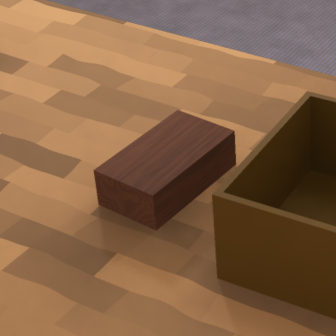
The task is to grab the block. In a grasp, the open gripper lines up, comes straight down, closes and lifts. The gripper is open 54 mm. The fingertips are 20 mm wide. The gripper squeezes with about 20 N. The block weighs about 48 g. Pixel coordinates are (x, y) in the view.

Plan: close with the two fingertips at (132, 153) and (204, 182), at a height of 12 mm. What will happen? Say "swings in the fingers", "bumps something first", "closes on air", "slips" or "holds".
holds
